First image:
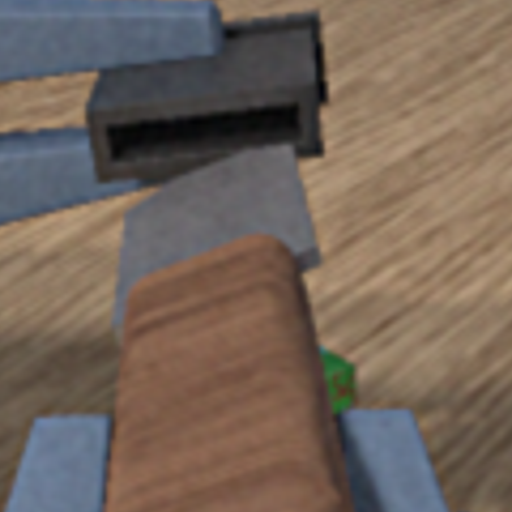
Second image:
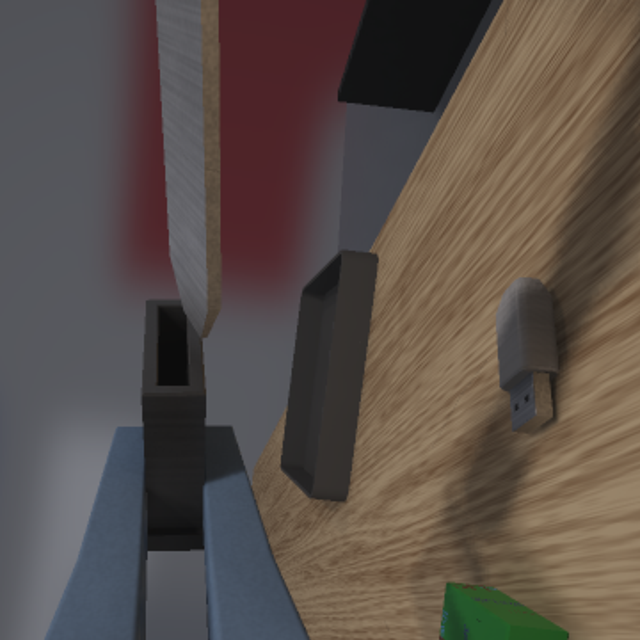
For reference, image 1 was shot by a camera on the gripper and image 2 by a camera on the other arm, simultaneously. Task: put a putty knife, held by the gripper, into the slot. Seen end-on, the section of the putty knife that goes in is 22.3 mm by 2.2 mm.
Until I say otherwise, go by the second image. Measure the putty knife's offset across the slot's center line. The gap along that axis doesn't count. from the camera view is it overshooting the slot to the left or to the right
to the right

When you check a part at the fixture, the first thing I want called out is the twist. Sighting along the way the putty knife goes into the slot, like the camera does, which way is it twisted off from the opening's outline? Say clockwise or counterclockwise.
counterclockwise

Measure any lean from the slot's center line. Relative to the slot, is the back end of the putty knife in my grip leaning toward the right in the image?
No

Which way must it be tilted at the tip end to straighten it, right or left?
left

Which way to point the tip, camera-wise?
Away from the camera.

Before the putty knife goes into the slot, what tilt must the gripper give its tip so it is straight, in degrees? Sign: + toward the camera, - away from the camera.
-3°
